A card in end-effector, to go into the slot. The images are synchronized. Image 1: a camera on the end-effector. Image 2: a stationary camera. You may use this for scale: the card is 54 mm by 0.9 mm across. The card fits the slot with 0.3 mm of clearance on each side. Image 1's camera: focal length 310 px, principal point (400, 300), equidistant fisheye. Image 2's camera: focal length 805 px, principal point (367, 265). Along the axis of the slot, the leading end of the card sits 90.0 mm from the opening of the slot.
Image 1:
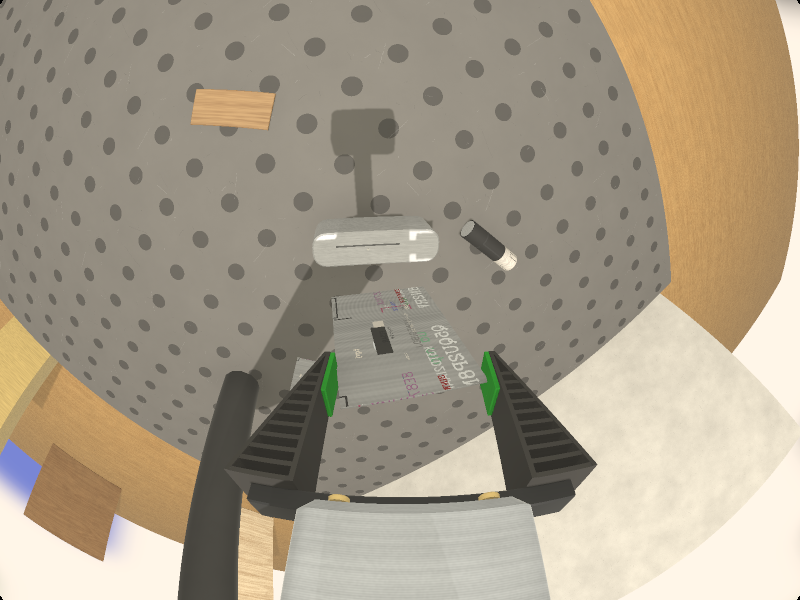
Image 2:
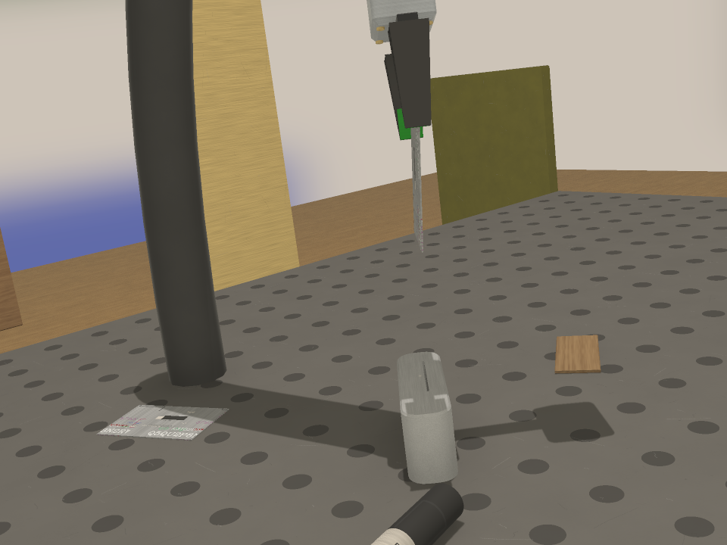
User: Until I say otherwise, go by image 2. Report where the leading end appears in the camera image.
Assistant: (418, 241)
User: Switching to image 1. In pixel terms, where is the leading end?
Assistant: (378, 292)
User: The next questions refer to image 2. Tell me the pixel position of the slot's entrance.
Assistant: (425, 375)
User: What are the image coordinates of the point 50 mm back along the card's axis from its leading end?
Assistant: (416, 163)
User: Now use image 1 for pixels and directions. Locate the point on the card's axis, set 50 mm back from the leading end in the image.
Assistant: (396, 339)
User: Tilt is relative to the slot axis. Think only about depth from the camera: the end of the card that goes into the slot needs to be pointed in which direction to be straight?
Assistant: Toward the camera
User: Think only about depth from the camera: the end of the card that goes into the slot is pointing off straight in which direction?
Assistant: Away from the camera
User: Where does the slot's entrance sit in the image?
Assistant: (368, 245)
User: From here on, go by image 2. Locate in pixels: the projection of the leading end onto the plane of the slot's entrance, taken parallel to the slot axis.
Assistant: (433, 373)
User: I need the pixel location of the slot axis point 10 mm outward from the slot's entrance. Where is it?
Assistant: (423, 361)
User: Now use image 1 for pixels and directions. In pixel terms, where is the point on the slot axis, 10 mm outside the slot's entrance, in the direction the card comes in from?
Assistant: (369, 249)
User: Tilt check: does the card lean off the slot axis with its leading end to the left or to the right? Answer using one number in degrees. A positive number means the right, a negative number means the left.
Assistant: -3
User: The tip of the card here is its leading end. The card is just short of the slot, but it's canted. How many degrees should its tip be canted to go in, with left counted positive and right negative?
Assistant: -3°
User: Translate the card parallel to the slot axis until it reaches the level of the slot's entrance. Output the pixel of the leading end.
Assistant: (365, 239)
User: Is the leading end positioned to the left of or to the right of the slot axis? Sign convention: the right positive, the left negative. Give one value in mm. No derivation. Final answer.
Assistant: -0.8
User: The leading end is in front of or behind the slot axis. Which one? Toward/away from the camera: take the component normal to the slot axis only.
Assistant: in front
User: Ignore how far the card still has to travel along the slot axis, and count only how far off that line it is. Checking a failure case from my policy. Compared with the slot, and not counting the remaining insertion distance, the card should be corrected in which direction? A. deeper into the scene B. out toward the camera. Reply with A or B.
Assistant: A
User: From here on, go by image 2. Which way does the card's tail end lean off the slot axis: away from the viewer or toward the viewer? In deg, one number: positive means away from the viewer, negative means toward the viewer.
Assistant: -2
